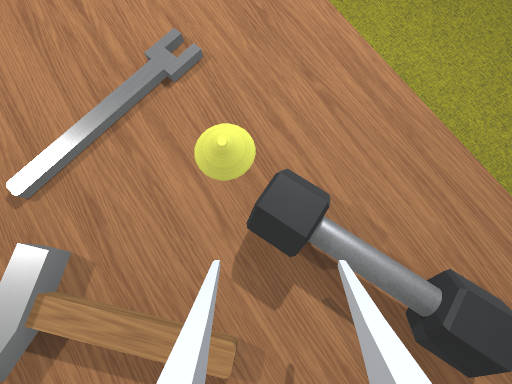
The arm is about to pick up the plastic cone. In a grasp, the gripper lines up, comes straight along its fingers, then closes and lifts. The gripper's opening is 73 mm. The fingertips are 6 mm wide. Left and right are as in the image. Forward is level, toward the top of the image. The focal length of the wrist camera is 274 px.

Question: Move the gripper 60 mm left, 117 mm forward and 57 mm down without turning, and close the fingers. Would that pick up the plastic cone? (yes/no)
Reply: no

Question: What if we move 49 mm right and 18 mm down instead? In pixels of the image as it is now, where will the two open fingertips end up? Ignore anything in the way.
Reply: (295, 263) and (402, 262)

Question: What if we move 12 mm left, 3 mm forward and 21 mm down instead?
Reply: (206, 258) and (311, 258)

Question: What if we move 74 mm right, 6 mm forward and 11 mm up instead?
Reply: (344, 252) and (471, 252)
